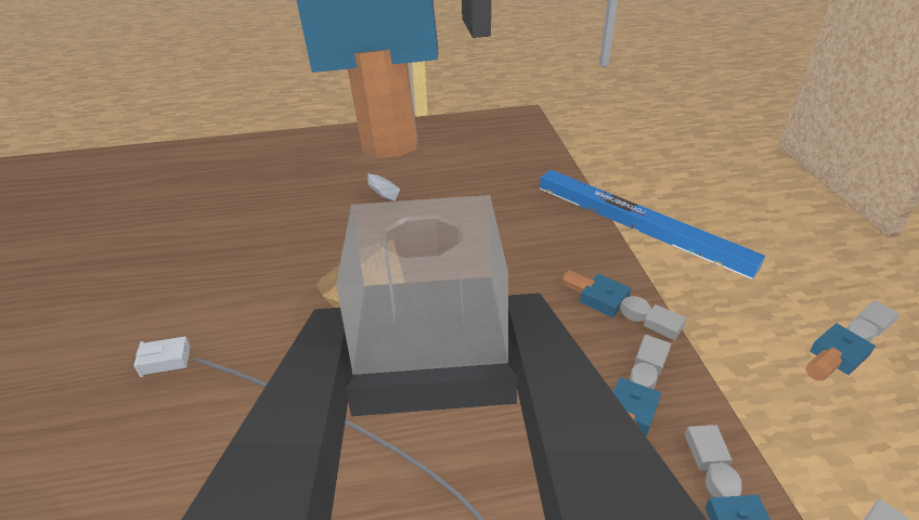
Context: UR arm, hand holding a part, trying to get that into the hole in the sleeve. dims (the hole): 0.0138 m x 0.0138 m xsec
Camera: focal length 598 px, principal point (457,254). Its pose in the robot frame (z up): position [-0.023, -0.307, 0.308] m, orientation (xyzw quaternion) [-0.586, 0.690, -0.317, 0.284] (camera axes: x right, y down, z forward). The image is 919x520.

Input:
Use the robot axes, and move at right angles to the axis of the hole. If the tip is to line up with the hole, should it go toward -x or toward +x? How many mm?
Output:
32 mm -x
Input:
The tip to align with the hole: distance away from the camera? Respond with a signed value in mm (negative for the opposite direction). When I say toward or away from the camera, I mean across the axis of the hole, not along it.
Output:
-32
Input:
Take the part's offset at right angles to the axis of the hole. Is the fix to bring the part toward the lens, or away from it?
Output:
Toward the lens, 32 mm.
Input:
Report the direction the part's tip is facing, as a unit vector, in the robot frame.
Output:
[-0.18, -0.05, -0.98]
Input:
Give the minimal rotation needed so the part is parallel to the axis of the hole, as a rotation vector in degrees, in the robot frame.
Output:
[3, -3, 0]
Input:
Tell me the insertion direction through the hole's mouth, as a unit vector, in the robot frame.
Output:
[-0.12, -0.01, -0.99]
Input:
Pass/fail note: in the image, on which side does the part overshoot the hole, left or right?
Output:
Left
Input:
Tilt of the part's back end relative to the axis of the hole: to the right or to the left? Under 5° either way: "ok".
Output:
ok
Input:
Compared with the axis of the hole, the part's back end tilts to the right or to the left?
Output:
Left
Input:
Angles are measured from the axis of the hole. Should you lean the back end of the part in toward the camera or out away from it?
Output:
toward
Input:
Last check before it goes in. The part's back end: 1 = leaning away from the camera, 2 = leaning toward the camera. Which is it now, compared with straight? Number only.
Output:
1
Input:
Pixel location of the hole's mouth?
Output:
(421,234)
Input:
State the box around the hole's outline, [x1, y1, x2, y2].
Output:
[384, 216, 459, 255]
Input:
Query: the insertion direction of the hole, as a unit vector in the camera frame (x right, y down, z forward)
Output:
[0.04, 0.84, 0.54]
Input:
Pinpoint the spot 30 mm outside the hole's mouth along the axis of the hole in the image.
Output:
(407,73)
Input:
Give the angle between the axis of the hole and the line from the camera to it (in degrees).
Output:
60
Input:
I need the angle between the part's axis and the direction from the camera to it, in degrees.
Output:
71
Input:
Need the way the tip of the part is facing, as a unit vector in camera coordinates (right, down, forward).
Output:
[0.10, 0.86, 0.50]
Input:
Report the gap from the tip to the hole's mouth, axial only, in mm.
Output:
5
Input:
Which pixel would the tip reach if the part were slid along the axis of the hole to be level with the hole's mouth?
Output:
(393,167)
